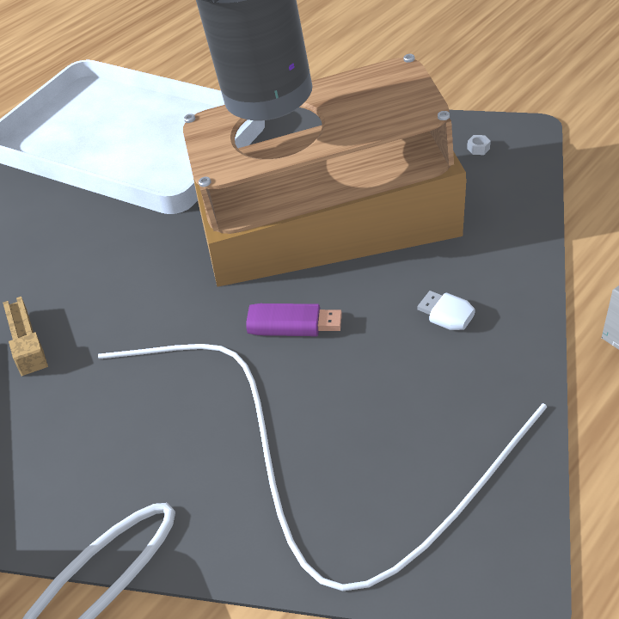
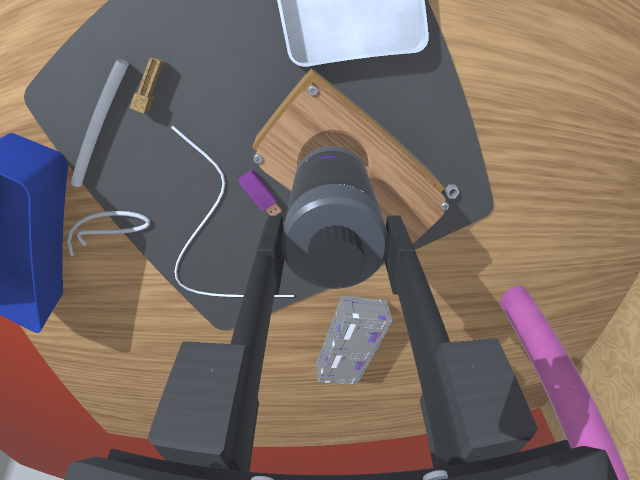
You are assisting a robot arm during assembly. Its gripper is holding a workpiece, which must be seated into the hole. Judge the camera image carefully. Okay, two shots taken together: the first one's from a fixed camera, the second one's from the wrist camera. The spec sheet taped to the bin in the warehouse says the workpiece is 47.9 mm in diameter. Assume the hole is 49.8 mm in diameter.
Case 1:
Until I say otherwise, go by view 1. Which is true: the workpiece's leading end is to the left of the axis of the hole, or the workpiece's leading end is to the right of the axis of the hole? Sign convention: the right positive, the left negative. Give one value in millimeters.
-0.5

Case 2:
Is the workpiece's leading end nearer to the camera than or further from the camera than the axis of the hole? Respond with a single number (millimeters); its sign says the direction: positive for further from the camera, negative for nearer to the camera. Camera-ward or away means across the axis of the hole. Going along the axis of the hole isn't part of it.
-3.3
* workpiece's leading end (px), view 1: (268, 96)
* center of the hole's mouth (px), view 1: (277, 129)
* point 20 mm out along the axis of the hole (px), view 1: (270, 98)
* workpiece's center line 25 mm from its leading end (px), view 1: (259, 55)
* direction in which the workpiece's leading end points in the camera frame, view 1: [0.16, 0.68, 0.72]
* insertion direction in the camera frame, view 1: [0.16, 0.68, 0.72]
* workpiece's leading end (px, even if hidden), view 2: (331, 180)
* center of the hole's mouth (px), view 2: (334, 166)
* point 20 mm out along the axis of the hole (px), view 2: (335, 175)
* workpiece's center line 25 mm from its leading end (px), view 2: (332, 195)
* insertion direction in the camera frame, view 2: [0.00, -0.52, 0.85]
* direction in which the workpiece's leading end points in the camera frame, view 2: [0.00, -0.52, 0.85]
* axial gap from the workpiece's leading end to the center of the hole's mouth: 24.1 mm
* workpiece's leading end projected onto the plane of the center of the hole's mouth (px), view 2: (330, 168)
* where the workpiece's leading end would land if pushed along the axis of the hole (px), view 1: (277, 132)
